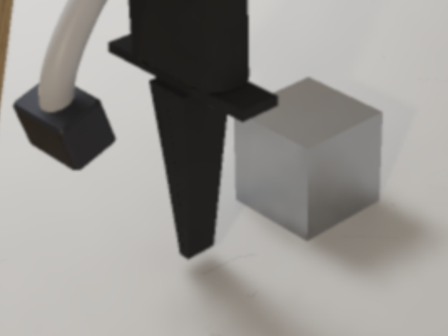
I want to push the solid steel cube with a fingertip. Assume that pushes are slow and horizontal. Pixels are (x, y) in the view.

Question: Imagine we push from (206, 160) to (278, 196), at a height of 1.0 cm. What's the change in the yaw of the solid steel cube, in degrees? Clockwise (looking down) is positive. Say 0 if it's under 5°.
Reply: -26
